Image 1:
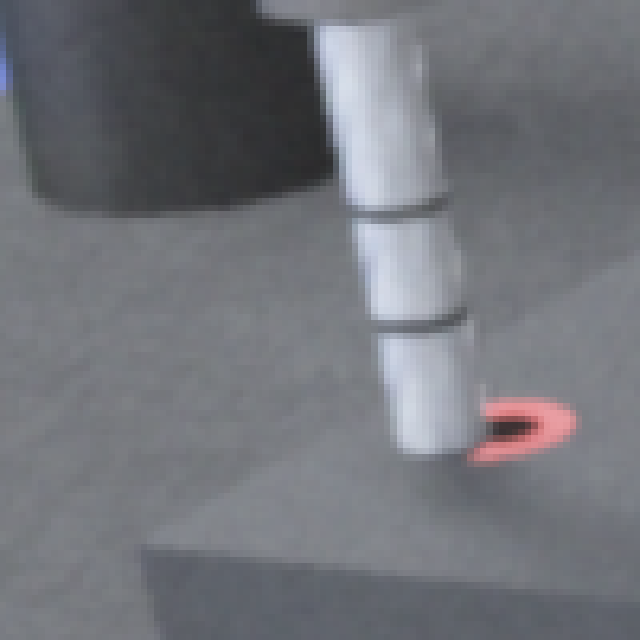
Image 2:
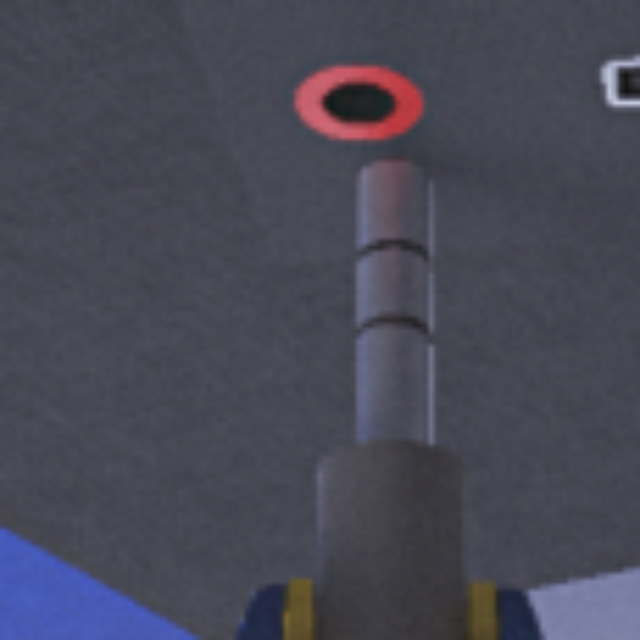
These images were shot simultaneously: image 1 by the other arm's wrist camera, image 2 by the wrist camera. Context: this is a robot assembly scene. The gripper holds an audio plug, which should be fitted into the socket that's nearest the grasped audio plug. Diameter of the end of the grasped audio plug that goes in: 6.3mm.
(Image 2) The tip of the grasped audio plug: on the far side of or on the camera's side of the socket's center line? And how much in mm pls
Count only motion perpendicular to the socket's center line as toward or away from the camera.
far side, 7.9 mm

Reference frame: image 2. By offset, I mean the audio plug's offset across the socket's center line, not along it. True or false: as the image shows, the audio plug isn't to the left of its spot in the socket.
True

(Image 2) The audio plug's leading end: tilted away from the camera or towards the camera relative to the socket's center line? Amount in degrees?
away, 1°
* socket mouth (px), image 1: (496, 430)
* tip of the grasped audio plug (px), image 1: (446, 450)
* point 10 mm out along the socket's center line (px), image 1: (467, 290)
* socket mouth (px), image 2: (359, 103)
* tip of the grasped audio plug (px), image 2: (394, 171)
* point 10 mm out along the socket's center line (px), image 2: (356, 203)
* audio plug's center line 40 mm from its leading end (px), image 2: (391, 582)
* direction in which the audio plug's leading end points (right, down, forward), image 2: [0.00, -0.93, 0.37]
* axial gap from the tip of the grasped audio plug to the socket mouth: 1.6 mm
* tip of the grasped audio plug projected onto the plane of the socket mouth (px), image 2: (394, 156)
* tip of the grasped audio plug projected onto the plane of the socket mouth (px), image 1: (451, 473)
